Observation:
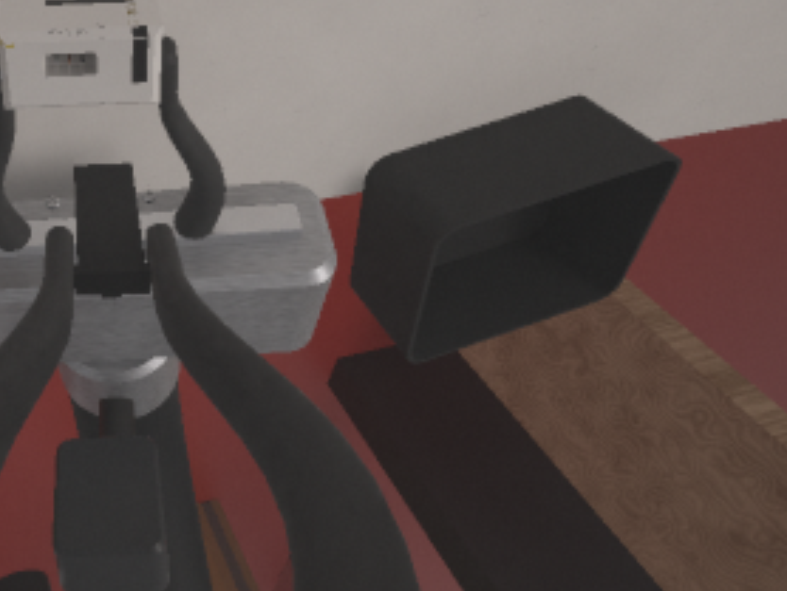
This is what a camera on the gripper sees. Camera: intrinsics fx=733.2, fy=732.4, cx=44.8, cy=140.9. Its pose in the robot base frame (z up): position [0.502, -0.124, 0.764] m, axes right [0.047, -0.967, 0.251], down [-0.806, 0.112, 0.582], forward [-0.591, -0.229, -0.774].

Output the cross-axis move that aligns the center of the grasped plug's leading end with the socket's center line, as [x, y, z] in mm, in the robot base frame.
[8.6, 7.0, -1.9]
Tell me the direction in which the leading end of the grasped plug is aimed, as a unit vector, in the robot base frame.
[0.05, -0.25, -0.97]
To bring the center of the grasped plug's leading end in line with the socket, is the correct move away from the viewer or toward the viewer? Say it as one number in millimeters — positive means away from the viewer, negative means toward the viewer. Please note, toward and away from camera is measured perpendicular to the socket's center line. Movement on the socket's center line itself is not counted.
-9.4
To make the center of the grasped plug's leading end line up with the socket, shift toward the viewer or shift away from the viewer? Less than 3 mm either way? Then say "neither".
Toward
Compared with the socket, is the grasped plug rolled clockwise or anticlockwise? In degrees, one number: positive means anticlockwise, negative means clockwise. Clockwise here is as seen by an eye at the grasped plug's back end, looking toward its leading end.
0
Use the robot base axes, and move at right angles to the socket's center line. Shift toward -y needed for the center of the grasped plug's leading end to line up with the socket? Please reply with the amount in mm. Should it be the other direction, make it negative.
-7.0
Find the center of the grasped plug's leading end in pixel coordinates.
x=102, y=173
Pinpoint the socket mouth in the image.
x=69, y=65
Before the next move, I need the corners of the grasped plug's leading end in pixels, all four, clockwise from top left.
x=73, y=164, x=132, y=161, x=131, y=181, x=74, y=184
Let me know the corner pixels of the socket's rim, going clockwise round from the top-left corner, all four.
x=42, y=54, x=96, y=52, x=97, y=75, x=43, y=77
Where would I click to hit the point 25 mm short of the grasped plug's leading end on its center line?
x=110, y=264
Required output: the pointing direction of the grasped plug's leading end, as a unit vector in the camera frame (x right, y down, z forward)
[0.00, -0.63, 0.78]
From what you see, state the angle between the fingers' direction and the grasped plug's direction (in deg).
17 degrees
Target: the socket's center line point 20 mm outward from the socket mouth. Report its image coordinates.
x=70, y=114
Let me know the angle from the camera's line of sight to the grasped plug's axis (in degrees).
42 degrees
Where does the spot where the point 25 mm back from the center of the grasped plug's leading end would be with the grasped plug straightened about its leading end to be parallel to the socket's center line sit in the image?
x=108, y=261
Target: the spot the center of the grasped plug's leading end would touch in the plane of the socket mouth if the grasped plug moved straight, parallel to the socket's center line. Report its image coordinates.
x=97, y=97
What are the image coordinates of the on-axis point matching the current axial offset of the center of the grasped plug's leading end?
x=70, y=138
